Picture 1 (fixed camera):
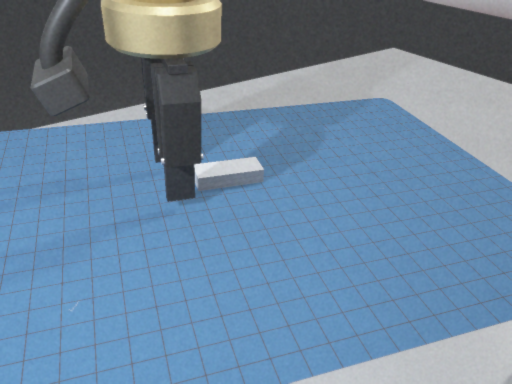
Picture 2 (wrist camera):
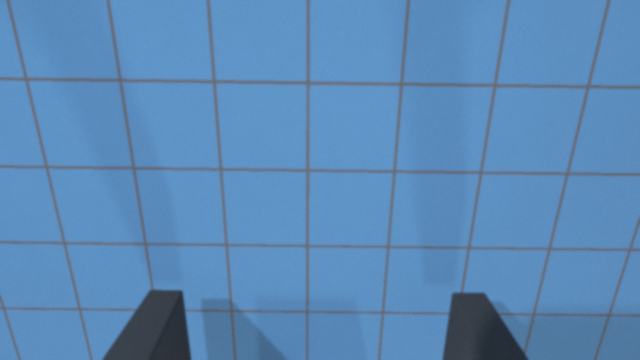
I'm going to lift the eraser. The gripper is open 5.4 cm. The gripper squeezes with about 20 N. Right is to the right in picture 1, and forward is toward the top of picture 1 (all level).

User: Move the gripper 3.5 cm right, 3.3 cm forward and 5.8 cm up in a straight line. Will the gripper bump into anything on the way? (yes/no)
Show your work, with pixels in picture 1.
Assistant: Path of the gripper's tip: [173, 177] to [218, 96]
Height above the table: 1.0 cm to 6.9 cm
Nothing is in the way.
Answer: no
